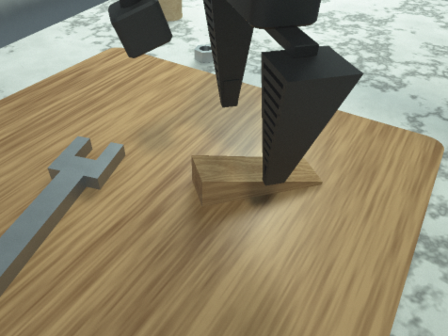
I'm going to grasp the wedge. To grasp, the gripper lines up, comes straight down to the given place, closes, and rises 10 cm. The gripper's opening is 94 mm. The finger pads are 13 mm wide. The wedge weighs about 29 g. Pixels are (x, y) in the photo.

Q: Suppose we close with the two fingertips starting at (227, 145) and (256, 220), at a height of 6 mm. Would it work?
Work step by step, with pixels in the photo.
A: Way in: clear.
The fingers overlap it by 14 mm from their tips.
Width at the pads: 33 mm
Once gripped, the pads press on it about 5° from head-on.
Weight: about 29 g
Center of mass: (241, 176), 1 mm horizontally from the middle of where it's gripped
The pads can hold that.
Answer: Yes.
